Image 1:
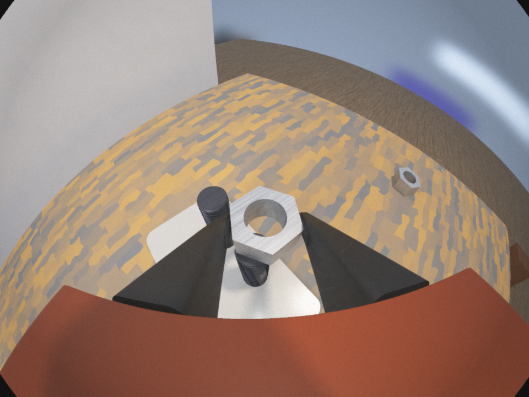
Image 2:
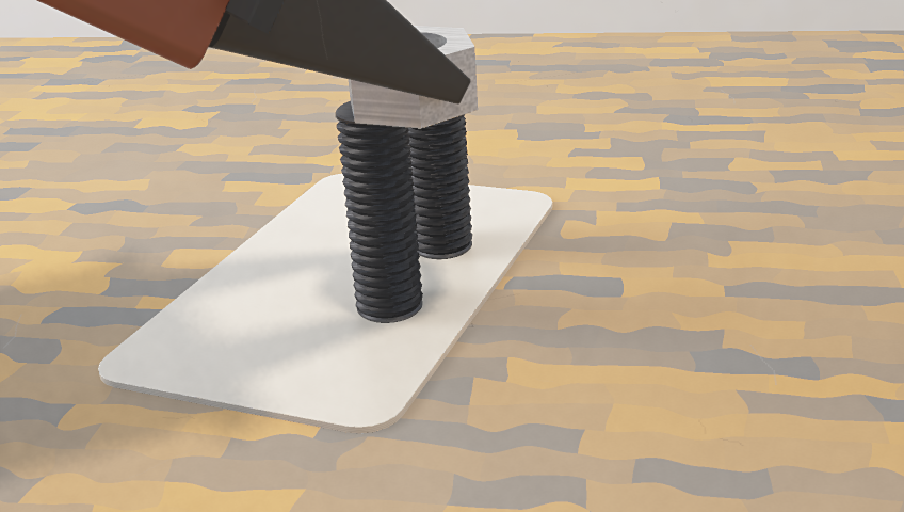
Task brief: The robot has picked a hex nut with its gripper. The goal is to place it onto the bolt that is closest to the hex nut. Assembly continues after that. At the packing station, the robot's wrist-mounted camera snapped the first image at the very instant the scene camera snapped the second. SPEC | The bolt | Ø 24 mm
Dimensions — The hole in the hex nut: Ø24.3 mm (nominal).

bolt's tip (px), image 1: (253, 249)
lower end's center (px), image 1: (264, 232)
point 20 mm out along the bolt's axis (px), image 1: (252, 235)
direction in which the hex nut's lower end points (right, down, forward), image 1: [-0.03, 0.58, 0.81]
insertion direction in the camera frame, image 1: [-0.03, 0.58, 0.81]
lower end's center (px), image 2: (412, 105)
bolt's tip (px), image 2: (371, 107)
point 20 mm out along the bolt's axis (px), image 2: (365, 46)
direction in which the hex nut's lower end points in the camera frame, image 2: [0.06, 0.89, 0.45]
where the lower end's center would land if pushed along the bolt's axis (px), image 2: (412, 106)
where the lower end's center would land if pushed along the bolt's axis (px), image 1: (264, 232)
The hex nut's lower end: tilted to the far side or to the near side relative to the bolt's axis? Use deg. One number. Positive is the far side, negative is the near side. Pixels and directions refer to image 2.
0
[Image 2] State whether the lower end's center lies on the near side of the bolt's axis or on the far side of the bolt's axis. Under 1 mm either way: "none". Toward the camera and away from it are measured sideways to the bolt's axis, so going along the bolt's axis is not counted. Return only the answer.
near side
